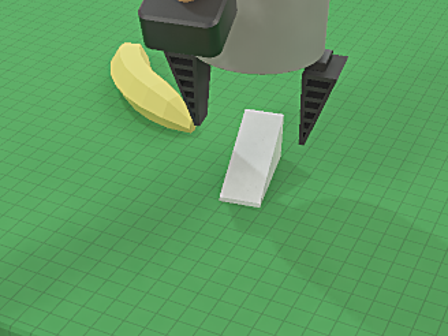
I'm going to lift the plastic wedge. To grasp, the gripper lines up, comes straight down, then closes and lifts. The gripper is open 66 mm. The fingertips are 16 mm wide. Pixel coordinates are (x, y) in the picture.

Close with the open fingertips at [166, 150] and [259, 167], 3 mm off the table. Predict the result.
A finger hits the plastic wedge on the way in.
